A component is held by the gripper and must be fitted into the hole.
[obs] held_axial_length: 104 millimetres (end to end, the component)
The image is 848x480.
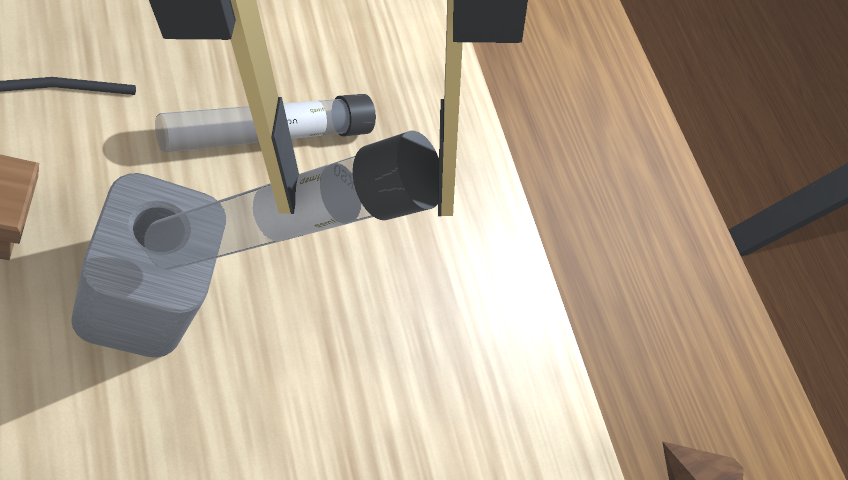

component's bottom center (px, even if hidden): (164, 245)
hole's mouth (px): (160, 227)
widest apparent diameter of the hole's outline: 53 px
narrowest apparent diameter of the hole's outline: 44 px
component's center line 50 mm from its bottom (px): (270, 213)
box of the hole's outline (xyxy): [133, 205, 185, 250]
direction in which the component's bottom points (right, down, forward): [-0.81, 0.19, 0.56]
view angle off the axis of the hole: 27.4 degrees
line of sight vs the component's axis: 38.1 degrees

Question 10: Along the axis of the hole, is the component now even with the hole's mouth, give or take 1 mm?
no
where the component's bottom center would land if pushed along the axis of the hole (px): (158, 260)

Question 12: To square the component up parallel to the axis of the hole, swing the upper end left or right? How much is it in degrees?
left, 29.0 degrees

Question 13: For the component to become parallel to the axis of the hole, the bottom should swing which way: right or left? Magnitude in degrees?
right, 29.0 degrees

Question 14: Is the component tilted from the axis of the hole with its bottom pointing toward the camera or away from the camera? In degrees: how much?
away, 0.9 degrees

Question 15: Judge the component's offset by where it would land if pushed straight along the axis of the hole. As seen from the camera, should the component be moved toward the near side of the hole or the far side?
far

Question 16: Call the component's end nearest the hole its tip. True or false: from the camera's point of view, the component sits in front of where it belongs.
True
